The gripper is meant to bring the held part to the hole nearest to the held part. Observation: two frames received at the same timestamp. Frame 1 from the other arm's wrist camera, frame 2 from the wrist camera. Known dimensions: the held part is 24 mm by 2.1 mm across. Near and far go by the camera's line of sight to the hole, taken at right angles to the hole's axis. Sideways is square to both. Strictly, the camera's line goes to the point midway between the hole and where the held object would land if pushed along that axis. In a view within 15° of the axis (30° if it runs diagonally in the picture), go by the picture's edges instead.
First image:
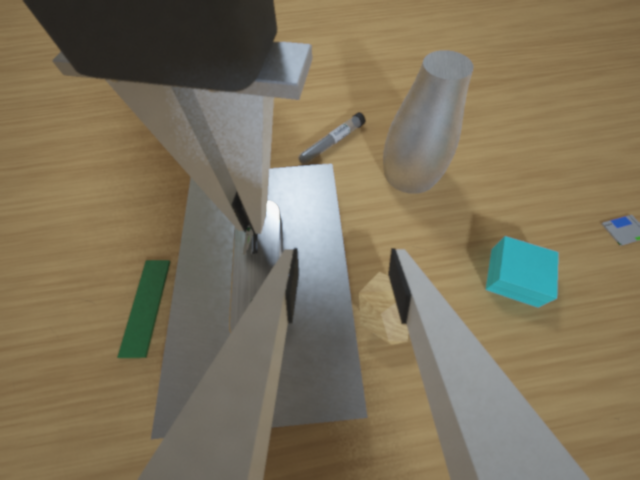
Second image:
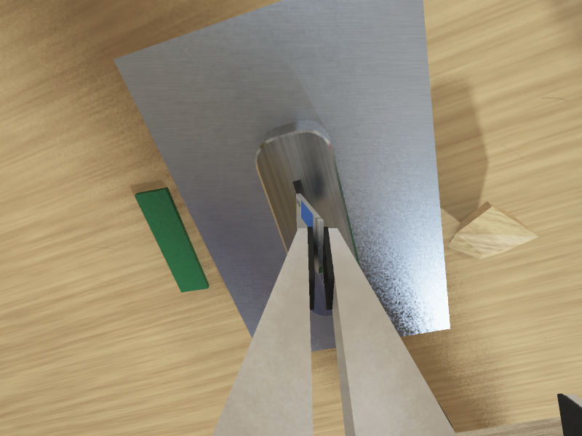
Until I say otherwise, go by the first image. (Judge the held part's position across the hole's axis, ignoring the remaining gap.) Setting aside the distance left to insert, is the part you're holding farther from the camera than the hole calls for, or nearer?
Nearer

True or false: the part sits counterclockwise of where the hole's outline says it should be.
False.

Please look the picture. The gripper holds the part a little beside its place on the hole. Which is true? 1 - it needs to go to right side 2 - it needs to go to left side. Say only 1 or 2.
1

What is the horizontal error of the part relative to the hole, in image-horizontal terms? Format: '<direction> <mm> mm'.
left 4.9 mm

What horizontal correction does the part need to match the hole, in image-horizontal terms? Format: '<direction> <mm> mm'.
right 4.9 mm

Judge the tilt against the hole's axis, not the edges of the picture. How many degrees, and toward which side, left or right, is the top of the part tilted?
16 degrees, right
